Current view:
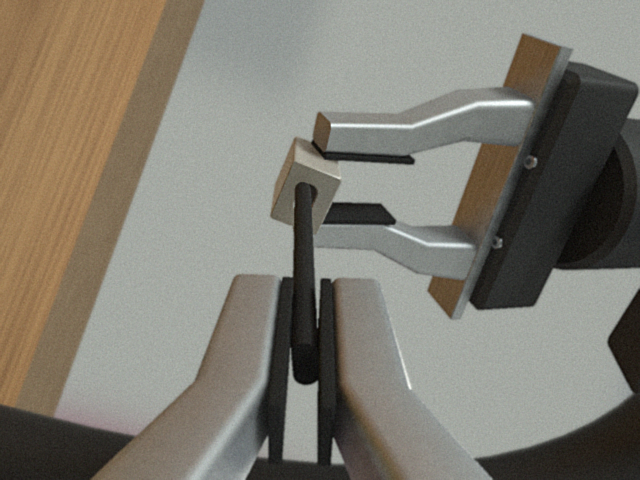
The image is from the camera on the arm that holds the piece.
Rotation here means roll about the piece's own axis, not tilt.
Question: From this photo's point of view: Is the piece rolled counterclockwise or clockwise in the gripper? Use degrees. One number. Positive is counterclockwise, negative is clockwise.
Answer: 6
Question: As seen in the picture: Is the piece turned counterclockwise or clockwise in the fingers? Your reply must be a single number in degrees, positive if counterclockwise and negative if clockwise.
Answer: 6
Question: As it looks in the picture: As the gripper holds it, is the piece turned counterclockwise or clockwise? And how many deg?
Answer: counterclockwise, 6°
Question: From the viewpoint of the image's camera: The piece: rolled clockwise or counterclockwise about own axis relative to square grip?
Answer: counterclockwise
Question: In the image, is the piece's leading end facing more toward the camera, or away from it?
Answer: away
